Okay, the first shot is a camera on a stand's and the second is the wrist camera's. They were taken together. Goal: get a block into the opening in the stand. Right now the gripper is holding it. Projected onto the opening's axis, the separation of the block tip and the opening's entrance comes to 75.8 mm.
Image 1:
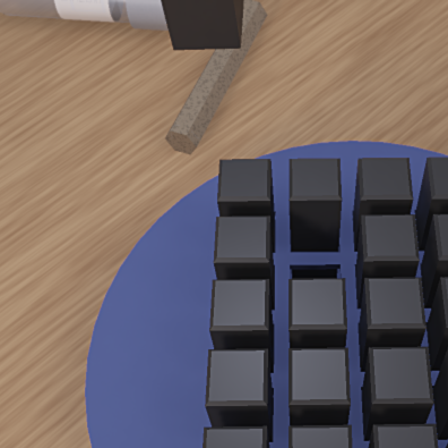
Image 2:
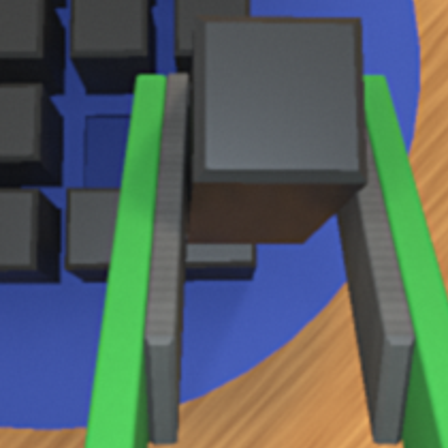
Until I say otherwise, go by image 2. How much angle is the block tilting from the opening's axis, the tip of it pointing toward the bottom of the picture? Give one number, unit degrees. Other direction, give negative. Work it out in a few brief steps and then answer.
Tip at (244, 187)
30 mm back along its center line: (265, 134)
If it were straight, that would be at (252, 134)
The difference has a component of 0.2 px toward the top of the picture
At about 10.24 px/mm, that's 0.2 / 10.24 = 0.0 mm
Its top leans asin(0.0 / 30) = 0° that way
Answer: 0

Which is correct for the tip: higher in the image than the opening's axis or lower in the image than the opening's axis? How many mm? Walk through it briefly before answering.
Tip at (244, 187), opening at (120, 150)
Gap along the axis ≈ 75.8 mm
Pushed straight in, it lands at (234, 252)
Its miss has a component of 102.4 px toward the bottom of the picture
Scale that way ≈ 4.96 px/mm
Offset = 102.4 / 4.96 = 20.6 mm
Answer: Lower, 20.6 mm
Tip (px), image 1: (210, 28)
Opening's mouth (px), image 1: (315, 286)
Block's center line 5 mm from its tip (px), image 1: (206, 10)
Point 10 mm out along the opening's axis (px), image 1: (315, 269)
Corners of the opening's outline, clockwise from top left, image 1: (289, 264), (340, 264), (342, 309), (289, 310)
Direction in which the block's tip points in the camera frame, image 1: [0.04, 0.50, 0.86]
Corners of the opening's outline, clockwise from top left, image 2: (85, 115), (157, 114), (157, 185), (83, 187)
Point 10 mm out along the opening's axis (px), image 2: (115, 139)
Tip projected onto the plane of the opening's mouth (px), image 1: (238, 226)

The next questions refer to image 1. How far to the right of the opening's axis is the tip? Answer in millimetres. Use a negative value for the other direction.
-21.3

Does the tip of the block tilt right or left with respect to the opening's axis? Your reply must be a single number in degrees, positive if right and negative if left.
2
